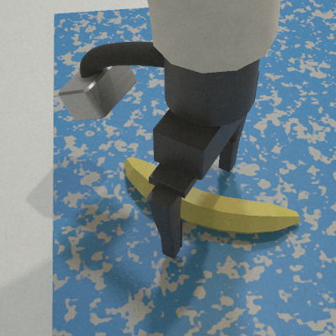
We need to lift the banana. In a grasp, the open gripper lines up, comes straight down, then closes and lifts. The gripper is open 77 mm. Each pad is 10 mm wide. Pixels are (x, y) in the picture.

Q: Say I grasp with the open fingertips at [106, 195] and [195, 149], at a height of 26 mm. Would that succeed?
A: No.
